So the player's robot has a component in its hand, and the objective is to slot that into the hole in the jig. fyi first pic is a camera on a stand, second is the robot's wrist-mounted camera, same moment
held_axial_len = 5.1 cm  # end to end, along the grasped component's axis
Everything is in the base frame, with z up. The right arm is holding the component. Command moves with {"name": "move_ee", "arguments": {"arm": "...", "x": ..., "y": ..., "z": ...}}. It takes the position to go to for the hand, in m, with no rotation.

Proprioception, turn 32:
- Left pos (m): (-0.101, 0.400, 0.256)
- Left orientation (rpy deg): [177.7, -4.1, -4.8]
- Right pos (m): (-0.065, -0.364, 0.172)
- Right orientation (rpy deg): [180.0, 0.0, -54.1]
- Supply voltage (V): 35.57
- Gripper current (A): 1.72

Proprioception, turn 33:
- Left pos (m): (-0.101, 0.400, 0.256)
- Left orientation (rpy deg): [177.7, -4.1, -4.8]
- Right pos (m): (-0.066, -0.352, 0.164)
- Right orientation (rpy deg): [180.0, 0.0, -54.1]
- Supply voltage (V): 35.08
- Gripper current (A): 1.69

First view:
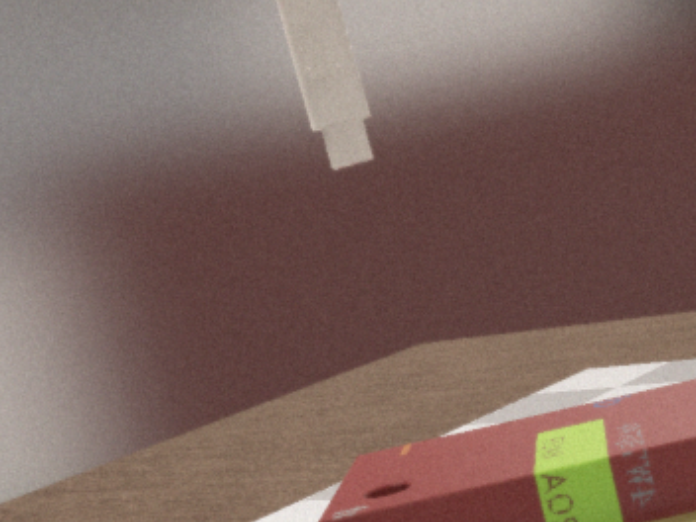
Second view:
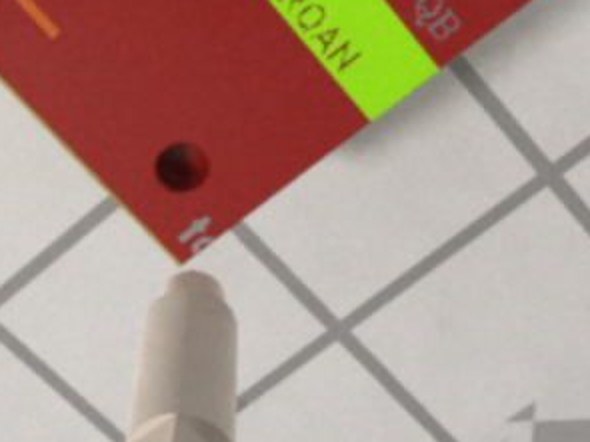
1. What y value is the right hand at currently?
-0.352 m
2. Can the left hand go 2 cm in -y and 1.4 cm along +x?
{"name": "move_ee", "arguments": {"arm": "left", "x": -0.087, "y": 0.380, "z": 0.256}}
